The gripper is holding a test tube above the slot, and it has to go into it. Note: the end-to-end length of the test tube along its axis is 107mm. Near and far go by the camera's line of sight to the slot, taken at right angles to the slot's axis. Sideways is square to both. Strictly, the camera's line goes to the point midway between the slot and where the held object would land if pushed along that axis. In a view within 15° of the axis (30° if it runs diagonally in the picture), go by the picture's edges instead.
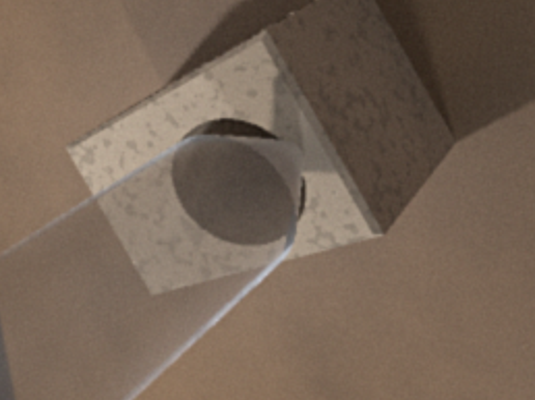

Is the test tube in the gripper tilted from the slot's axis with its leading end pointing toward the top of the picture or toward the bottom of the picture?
Down
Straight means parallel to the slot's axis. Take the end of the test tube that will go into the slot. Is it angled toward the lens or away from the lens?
Toward the lens
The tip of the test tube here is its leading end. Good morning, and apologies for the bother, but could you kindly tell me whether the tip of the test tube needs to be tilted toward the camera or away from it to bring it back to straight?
Away
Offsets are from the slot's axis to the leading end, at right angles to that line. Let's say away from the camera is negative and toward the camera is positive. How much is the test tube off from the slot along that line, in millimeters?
+13.4 mm
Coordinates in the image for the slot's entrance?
(234, 184)
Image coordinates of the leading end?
(286, 156)
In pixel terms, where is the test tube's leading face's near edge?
(298, 146)
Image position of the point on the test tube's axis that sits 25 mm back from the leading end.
(219, 207)
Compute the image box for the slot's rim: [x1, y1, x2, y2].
[171, 118, 305, 245]
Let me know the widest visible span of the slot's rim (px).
143
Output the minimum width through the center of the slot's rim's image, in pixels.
117
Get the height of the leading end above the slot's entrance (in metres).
0.0003
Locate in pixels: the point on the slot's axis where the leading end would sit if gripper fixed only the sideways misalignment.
(233, 184)
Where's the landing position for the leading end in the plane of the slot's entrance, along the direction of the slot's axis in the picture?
(286, 155)
